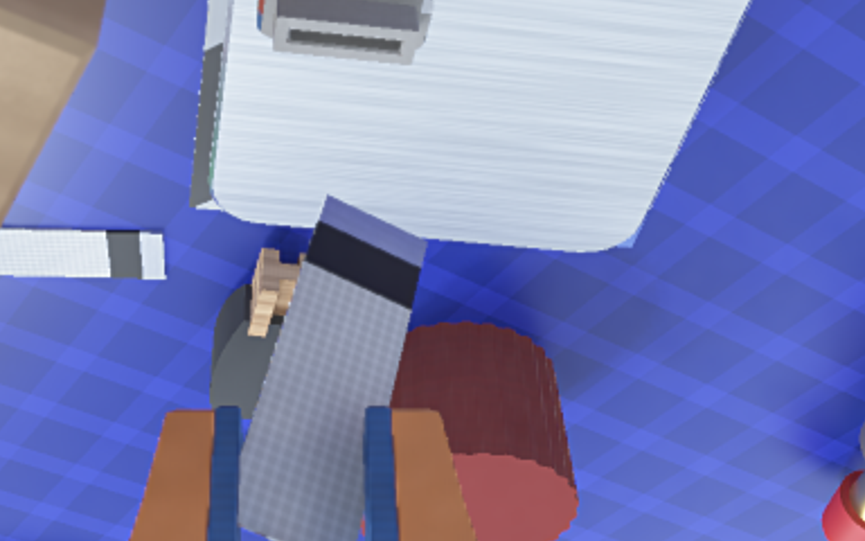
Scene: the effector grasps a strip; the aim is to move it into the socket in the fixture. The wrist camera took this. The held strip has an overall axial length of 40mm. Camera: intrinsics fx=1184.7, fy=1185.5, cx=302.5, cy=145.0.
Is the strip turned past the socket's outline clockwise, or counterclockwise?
clockwise

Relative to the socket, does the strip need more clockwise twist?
No.

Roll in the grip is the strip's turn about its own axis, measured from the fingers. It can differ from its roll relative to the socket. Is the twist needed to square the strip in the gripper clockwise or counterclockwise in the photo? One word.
counterclockwise

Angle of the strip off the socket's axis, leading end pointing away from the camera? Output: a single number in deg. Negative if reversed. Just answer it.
1

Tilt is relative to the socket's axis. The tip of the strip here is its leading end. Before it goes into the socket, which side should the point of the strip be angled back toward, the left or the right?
It should be angled back toward the left.

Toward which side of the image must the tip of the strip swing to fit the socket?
Left

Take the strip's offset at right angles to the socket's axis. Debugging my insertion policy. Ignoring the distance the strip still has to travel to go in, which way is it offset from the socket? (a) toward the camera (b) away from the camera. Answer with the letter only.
b

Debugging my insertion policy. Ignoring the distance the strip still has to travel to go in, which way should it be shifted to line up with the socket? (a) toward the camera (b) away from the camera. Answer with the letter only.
a
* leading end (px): [376, 219]
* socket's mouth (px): [345, 41]
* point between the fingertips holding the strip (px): [303, 429]
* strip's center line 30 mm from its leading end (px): [311, 448]
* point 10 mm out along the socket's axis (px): [348, 98]
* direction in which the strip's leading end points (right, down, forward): [0.24, -0.66, 0.71]
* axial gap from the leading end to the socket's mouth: 19.6 mm
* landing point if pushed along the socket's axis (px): [368, 102]
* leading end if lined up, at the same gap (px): [350, 158]
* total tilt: 14 degrees
